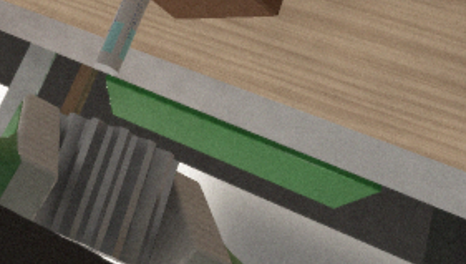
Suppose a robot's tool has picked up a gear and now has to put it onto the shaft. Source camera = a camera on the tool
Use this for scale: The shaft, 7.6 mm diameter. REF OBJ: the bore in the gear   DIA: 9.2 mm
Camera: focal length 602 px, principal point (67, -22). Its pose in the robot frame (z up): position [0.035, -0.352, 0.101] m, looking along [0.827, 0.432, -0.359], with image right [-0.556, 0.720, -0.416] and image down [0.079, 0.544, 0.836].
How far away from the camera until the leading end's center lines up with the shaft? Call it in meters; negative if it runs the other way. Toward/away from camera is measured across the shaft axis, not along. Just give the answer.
+0.0291

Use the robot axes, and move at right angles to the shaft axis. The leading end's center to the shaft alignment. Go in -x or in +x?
+x

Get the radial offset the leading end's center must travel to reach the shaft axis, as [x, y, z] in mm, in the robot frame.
[29.0, 9.7, 0.0]

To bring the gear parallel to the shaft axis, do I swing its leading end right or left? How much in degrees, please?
right, 3.0°

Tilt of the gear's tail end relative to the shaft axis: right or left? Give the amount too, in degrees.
right, 3.0°

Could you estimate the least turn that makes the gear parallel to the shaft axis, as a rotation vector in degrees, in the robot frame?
[1, 3, 0]

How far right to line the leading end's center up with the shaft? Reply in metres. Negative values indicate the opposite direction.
-0.0094

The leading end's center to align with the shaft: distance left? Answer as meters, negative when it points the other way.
+0.0094

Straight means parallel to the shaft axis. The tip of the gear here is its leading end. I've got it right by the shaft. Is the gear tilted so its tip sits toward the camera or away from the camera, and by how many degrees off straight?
Tip away from the camera, 1.7°

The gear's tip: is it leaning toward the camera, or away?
away
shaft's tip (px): (105, 68)
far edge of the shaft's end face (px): (104, 72)
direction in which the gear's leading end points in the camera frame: [0.37, -0.84, 0.39]
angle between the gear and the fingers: 57.1°

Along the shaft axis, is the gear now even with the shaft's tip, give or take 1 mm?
no
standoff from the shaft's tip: 0.0215 m
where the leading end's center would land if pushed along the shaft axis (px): (151, 54)
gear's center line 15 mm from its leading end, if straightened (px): (89, 205)
